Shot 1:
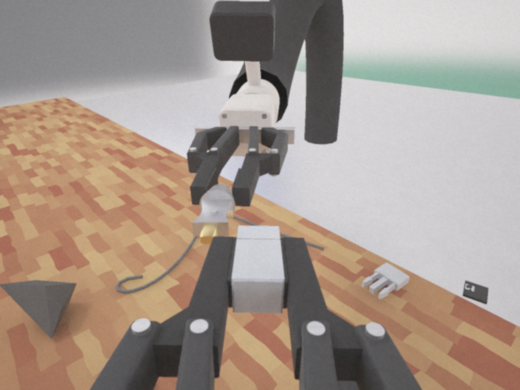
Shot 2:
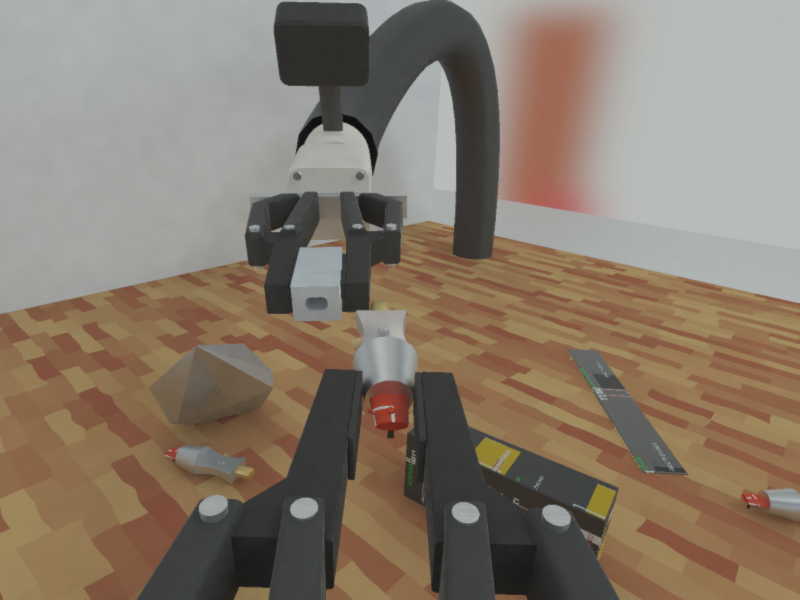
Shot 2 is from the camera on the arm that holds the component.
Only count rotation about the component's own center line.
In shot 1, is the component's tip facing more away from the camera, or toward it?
toward
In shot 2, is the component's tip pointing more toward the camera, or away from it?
away
